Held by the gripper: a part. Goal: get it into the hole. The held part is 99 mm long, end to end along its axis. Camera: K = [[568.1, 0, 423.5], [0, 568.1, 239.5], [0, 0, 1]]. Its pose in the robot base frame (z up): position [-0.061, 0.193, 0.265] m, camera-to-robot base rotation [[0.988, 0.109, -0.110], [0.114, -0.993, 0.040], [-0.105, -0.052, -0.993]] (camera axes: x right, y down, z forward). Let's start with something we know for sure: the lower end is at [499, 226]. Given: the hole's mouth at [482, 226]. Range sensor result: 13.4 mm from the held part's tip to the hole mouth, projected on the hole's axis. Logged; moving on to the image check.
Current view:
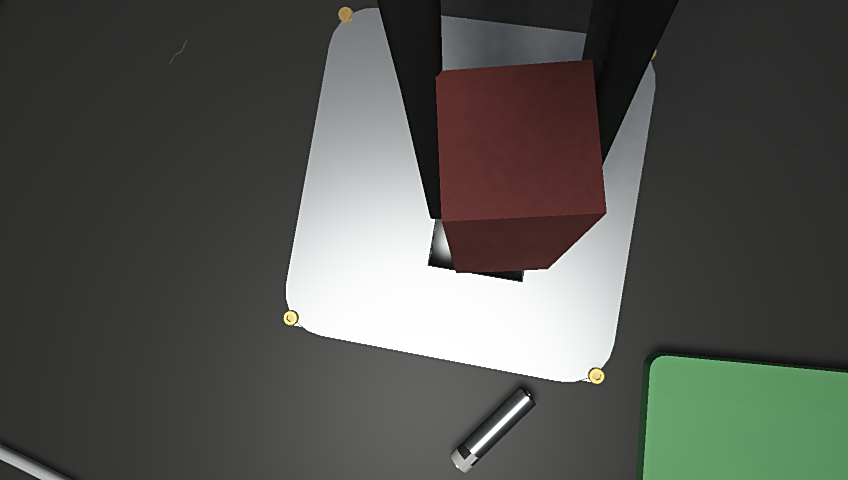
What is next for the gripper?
Swing the part's top 7° toward the bottom of the picture, pivoting on its lower end. Turn it 13° clockwise, as seen from its top. Shift the part 7 mm left. Then guide it straight in.

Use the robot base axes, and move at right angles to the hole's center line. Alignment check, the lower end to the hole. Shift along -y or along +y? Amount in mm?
0 mm

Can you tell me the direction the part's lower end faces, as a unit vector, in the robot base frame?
[0.00, -0.12, -0.99]

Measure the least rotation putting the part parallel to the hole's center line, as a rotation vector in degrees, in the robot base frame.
[7, 0, 0]

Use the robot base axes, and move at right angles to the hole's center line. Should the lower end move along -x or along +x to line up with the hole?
-x

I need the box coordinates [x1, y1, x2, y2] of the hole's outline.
[428, 173, 537, 281]

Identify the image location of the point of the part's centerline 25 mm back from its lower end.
[502, 212]

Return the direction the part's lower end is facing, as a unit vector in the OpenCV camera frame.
[0.09, 0.17, 0.98]

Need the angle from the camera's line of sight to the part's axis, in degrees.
11

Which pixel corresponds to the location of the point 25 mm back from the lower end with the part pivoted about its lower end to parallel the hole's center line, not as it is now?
[500, 221]

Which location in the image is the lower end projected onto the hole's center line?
[482, 224]

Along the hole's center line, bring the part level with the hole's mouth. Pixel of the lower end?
[498, 229]
